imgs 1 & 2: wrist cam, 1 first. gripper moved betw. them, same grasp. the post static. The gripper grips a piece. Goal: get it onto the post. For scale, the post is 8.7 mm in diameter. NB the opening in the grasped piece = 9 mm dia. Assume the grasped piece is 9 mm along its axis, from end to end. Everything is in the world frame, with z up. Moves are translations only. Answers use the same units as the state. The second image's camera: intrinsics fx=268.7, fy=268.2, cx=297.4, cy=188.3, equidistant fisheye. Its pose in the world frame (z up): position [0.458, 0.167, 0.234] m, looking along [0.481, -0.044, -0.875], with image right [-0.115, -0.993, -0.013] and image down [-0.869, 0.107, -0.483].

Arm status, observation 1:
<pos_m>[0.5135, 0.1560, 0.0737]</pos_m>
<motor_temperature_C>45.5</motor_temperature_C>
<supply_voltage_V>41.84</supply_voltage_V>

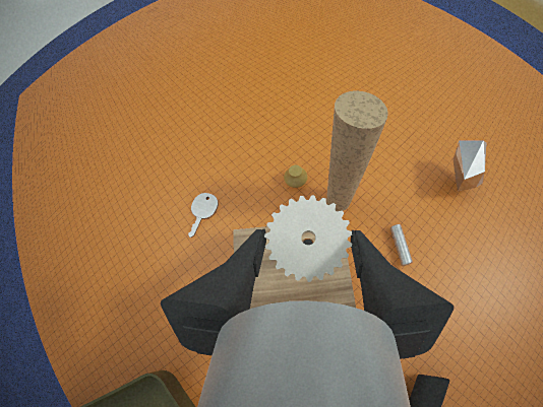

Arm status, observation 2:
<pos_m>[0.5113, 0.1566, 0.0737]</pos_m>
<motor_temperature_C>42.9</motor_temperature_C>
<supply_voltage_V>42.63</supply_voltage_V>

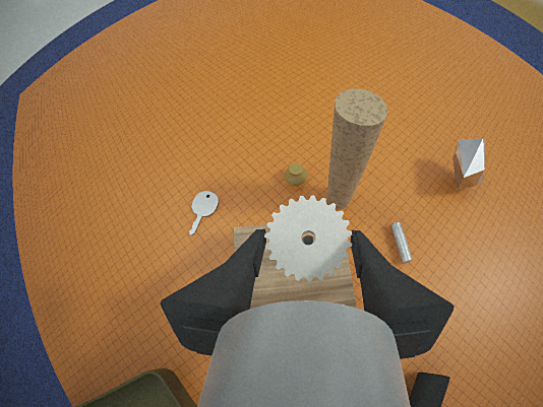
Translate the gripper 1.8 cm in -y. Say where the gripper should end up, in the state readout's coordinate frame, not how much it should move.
[0.5113, 0.1386, 0.0737]
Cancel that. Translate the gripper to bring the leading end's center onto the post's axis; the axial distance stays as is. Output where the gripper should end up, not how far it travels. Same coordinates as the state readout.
[0.5126, 0.1564, 0.0737]
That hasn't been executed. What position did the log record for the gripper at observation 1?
[0.5135, 0.1560, 0.0737]
